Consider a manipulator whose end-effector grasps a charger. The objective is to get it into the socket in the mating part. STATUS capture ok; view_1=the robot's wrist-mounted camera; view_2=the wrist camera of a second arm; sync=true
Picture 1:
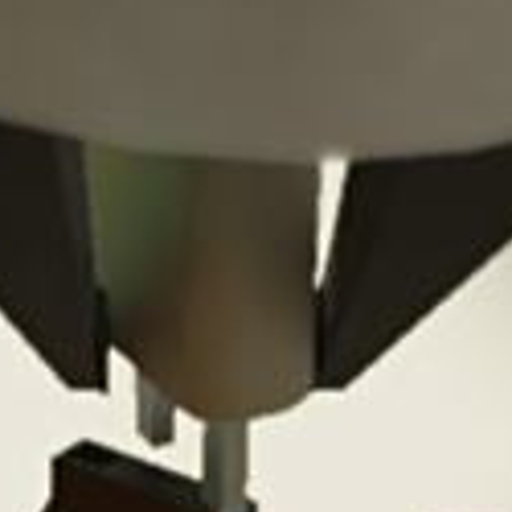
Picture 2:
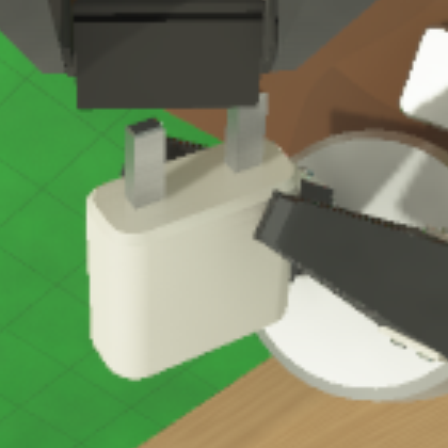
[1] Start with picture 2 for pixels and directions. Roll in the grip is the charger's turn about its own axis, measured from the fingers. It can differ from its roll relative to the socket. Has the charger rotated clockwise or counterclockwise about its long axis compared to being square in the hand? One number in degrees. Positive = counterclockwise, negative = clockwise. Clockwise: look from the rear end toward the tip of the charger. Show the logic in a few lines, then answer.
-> Across its tip, its midline runs from (129, 130) to (262, 87)
Square in the fingers, that would run from (152, 147) to (238, 73)
So it's rolled about 26° counterclockwise
Answer: 26

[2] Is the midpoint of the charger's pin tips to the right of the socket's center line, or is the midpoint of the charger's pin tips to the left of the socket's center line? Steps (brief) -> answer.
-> Tip at (197, 108), socket at (166, 96)
Gap along the axis ≈ 1.8 mm
Pushed straight in, it lands at (197, 100)
Its miss has a component of 30.9 px right
Scale that way ≈ 5.45 px/mm
Offset = 30.9 / 5.45 = 5.7 mm
Answer: Right

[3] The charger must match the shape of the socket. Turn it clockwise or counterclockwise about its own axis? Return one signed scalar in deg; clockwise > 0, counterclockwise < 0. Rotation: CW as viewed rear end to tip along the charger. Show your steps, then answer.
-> Across its tip, its midline runs from (129, 130) to (262, 87)
Matched to the socket, that would run from (120, 109) to (274, 107)
So it's rolled about 27° clockwise
Answer: -27
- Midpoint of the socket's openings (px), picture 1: (151, 476)
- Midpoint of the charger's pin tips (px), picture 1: (188, 473)
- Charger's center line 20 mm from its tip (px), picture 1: (189, 345)
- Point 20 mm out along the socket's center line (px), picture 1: (150, 351)
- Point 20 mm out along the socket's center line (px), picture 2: (165, 179)
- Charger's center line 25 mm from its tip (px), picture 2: (194, 210)
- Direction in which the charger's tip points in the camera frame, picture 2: [-0.01, -0.79, -0.61]
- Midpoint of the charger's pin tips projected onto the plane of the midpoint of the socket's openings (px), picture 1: (188, 484)

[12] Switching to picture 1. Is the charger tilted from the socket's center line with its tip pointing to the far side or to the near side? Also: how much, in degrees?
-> 0°
